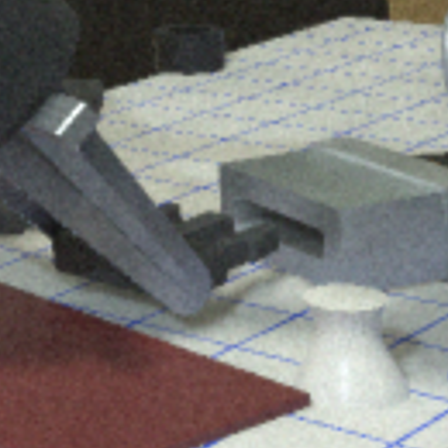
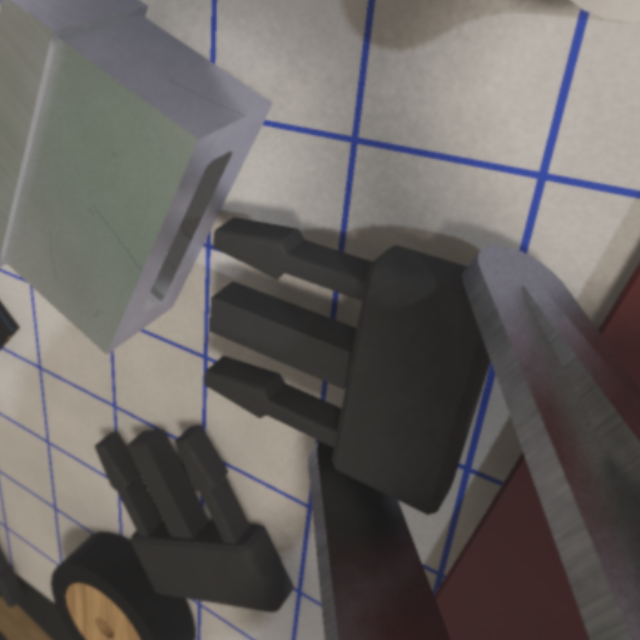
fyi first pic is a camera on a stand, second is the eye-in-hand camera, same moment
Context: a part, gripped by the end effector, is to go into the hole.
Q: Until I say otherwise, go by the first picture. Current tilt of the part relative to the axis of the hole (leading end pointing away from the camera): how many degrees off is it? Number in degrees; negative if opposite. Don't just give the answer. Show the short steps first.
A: If it were straight, the part would be seen about 59° from end-on
It's seen about 40° from end-on
Its tail end leans 59 - 40 = 19° closer to the camera, so its leading end points farther from the camera
Answer: 19
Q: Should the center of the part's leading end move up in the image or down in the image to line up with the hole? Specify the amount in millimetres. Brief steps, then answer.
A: Leading end at (223, 225), hole at (277, 227)
Gap along the axis ≈ 11.9 mm
Pushed straight in, it lands at (262, 218)
Its miss has a component of 10.8 px up in the image
Scale that way ≈ 4.01 px/mm
Offset = 10.8 / 4.01 = 2.7 mm
Answer: down, 2.7 mm
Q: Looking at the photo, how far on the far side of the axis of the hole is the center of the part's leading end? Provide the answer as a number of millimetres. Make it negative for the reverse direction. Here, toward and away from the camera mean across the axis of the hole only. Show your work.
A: The first picture: leading end at (223, 225), hole at (277, 227)
The second picture: leading end at (219, 305), hole at (183, 239)
Let g be the gap along the axis, d the offset away from the first picture's camera, and s the offset downward in the first picture
s ≈ -2.7 mm
In the first picture it looks 13.2 mm out along the axis: 0.85 g + 0.53 d = 13.2
In the second picture it looks 5.3 mm across the axis (down is positive): 0.5 d - 0.86 s = 5.3
Solving: g = 11.8 mm, d = 6.0 mm
Answer: 6.0
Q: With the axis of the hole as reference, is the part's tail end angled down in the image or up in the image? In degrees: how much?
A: down, 7°
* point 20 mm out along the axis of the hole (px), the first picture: (210, 238)
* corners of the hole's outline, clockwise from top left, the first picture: (234, 194), (323, 230), (324, 261), (236, 223)
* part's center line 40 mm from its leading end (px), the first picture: (124, 264)
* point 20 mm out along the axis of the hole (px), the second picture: (270, 308)
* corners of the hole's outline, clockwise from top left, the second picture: (208, 162), (234, 148), (163, 299), (139, 316)
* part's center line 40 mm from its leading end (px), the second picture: (445, 397)
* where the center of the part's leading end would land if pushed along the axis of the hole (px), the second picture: (170, 265)
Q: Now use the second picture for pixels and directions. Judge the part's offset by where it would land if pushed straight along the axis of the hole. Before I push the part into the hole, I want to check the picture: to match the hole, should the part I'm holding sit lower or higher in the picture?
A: higher
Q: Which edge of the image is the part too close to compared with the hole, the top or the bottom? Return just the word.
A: bottom
